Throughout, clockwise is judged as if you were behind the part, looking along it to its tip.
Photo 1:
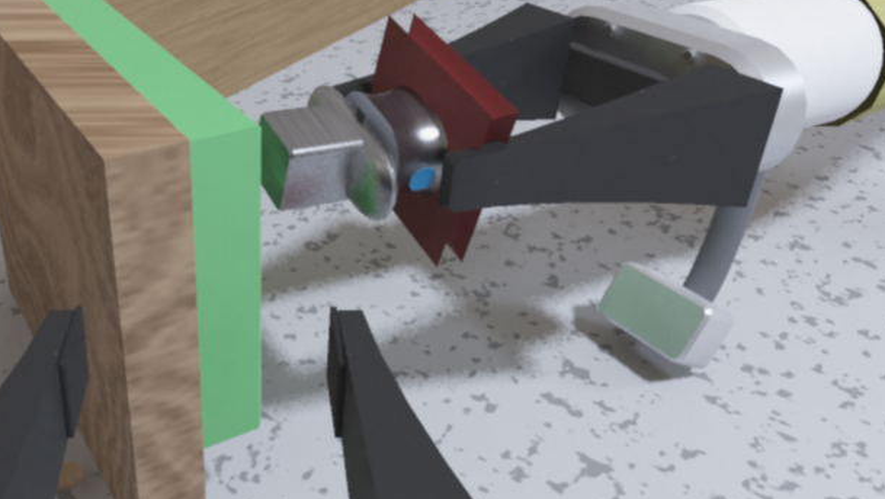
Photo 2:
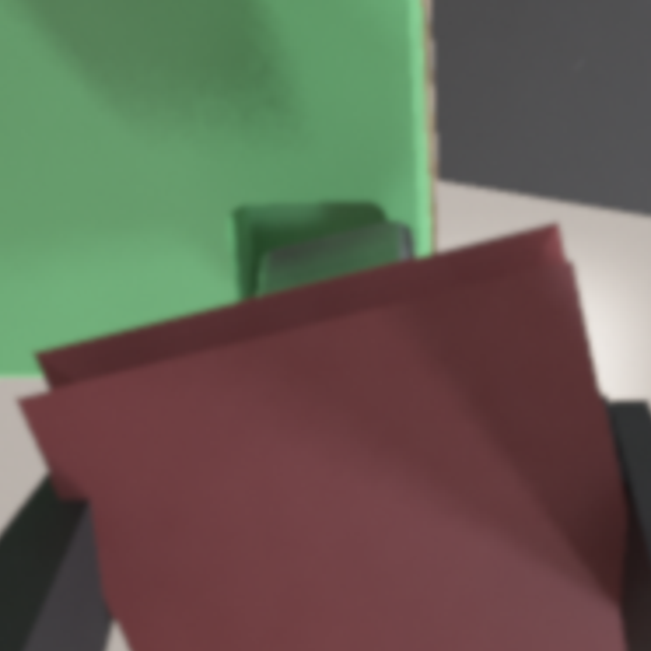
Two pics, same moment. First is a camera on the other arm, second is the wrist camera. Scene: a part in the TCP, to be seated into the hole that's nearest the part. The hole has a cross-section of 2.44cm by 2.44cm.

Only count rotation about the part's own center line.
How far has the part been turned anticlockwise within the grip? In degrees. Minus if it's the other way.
14

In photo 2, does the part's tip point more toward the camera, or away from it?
away
